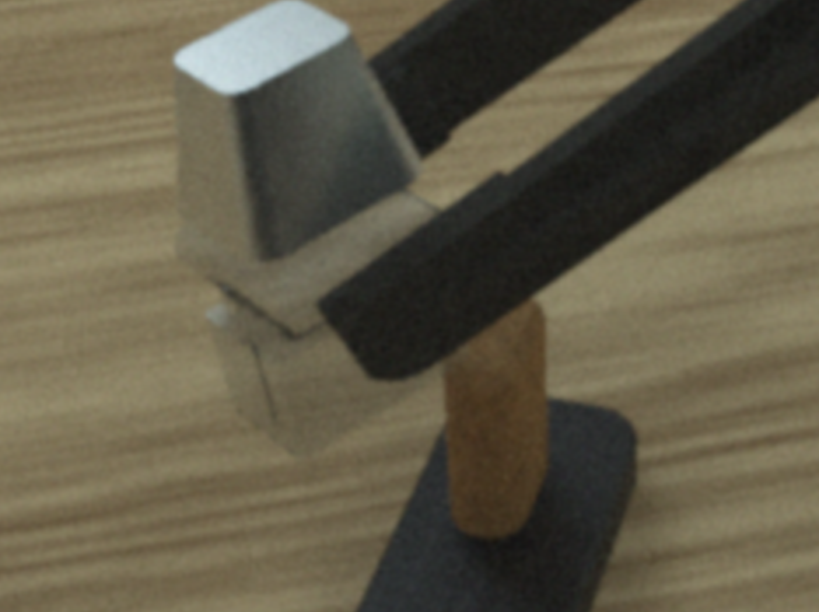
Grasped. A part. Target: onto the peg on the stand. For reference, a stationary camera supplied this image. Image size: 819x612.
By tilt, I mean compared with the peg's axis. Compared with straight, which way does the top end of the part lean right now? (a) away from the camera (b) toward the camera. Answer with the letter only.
a
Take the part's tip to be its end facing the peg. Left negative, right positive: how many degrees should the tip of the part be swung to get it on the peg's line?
-7.8°
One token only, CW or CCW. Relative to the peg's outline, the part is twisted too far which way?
CW
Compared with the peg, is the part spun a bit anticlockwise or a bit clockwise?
clockwise
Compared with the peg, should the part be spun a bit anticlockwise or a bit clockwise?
anticlockwise
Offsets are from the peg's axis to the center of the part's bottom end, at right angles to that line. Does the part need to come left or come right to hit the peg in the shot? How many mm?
Right, 21 mm
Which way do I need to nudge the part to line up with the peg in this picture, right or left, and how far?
Right, 21 mm
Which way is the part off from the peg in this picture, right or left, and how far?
Left, 21 mm
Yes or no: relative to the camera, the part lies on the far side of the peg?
No
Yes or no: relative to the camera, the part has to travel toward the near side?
No
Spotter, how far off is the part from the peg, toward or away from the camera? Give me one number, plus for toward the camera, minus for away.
+17 mm
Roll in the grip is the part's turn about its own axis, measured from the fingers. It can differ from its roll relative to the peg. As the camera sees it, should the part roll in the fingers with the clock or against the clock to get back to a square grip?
with the clock
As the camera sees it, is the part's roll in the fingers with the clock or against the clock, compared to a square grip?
against the clock
